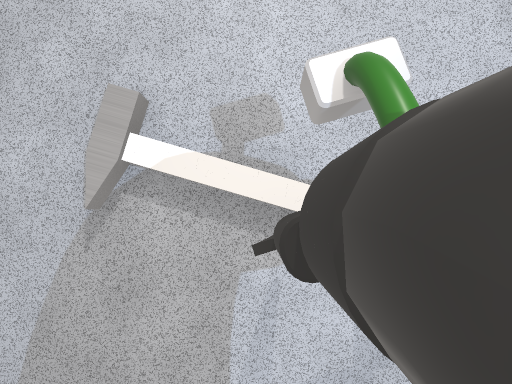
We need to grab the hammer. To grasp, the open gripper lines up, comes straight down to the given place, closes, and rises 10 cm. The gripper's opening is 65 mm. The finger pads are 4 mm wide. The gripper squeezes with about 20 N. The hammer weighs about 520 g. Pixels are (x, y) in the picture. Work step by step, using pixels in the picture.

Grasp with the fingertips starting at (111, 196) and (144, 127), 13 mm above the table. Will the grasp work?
Way in: clear.
The fingers overlap it by 7 mm from their tips.
Width at the pads: 24 mm
Once gripped, the pads press on it about 5° from head-on.
Weight: about 520 g
Center of mass: (135, 145), 2 mm horizontally from the middle of where it's gripped
The pads can hold that.
Answer: Yes.
